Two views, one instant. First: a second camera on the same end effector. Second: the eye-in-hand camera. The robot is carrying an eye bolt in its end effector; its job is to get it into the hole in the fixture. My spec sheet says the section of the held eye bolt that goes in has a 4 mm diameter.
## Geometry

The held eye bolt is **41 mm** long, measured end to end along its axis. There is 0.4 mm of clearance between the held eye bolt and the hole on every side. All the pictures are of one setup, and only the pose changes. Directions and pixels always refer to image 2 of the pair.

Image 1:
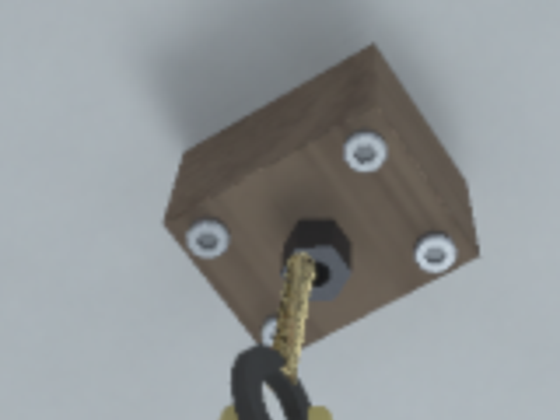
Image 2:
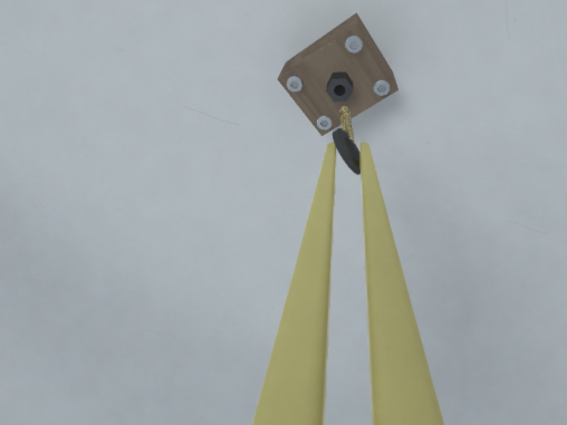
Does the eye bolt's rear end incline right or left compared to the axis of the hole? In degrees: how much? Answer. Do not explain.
Right, 3 degrees
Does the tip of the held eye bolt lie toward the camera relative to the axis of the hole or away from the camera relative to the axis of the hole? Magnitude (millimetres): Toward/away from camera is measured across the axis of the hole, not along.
Away, 5.8 mm
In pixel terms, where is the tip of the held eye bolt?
(344, 110)
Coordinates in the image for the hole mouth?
(339, 90)
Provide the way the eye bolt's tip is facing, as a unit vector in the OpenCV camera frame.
[-0.05, -0.52, 0.85]

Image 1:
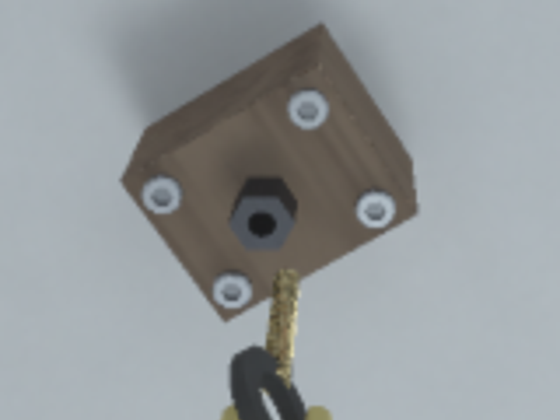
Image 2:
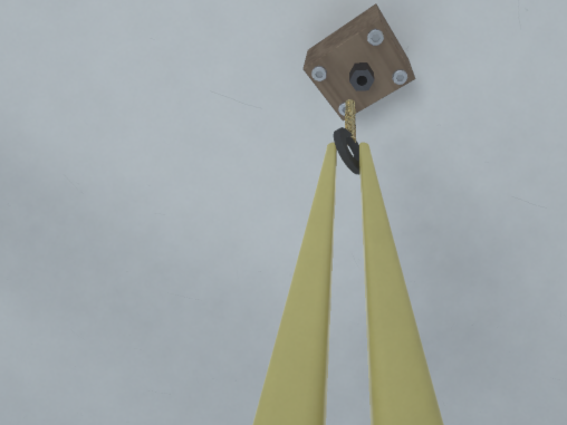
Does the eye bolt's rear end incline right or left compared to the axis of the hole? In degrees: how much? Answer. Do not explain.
0 degrees
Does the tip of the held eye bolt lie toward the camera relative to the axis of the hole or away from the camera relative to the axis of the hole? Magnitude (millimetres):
Away, 0.5 mm
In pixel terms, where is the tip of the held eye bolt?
(350, 103)
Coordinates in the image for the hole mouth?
(361, 80)
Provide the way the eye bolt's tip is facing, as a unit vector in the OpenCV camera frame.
[0.00, -0.59, 0.81]

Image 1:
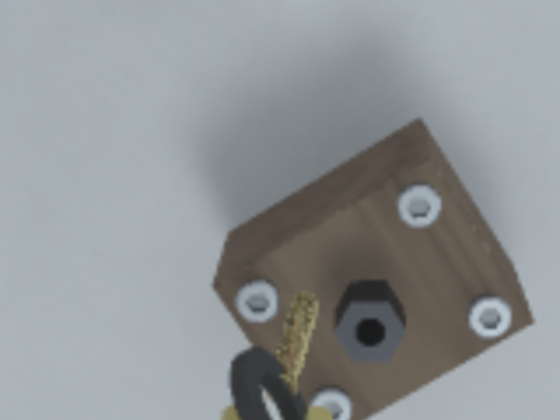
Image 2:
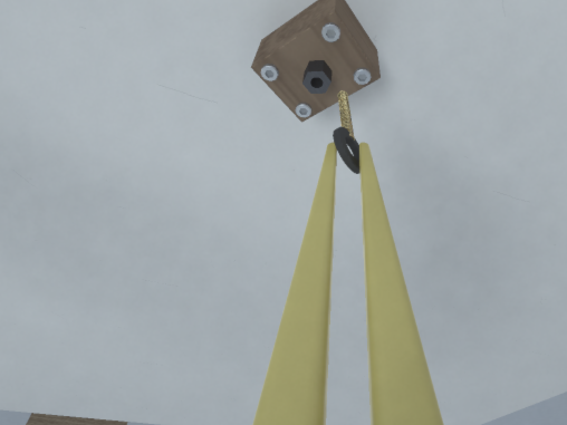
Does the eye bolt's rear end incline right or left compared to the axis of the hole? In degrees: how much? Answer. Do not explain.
Right, 5 degrees
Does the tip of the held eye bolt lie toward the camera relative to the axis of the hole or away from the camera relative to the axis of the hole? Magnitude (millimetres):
Away, 3.9 mm
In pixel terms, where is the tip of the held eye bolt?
(342, 94)
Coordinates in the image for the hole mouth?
(316, 82)
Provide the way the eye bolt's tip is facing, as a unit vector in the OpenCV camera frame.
[-0.09, -0.68, 0.73]

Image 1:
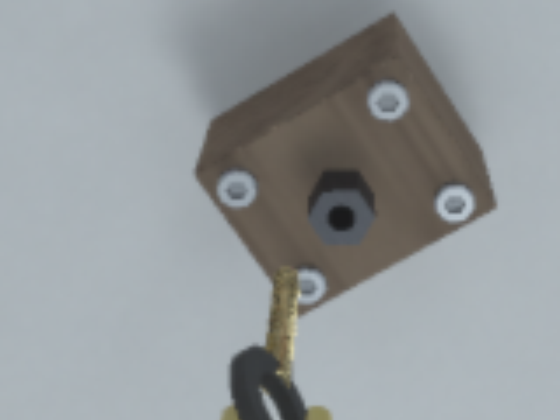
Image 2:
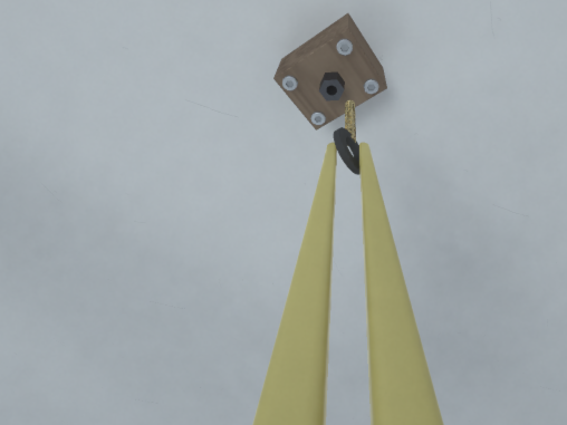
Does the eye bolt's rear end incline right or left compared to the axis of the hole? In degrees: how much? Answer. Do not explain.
0 degrees
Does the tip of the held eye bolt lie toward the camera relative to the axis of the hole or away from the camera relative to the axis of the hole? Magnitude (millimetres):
Toward, 2.1 mm
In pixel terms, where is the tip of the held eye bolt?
(350, 104)
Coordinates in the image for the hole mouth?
(331, 90)
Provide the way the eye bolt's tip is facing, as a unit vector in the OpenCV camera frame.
[0.00, -0.58, 0.81]

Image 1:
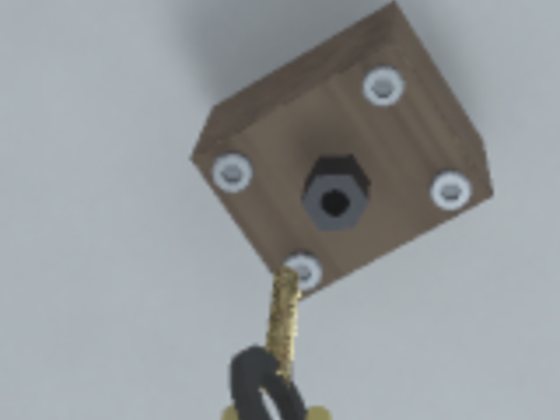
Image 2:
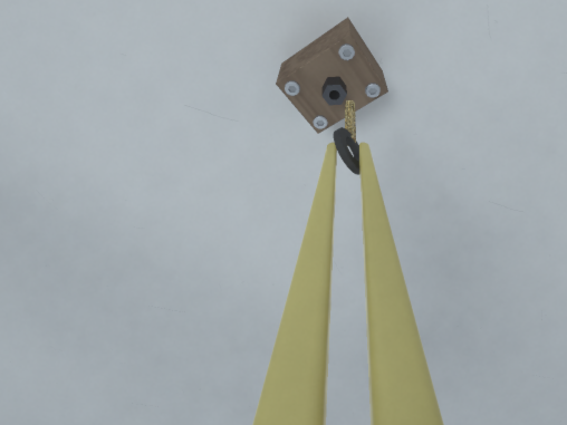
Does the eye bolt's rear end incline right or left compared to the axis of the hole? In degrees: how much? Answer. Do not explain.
Left, 2 degrees
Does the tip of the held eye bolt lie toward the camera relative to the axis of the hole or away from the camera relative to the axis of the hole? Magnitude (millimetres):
Toward, 4.2 mm
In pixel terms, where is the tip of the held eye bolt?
(350, 104)
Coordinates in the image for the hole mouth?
(334, 95)
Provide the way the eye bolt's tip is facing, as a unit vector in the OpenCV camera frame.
[0.00, -0.58, 0.81]
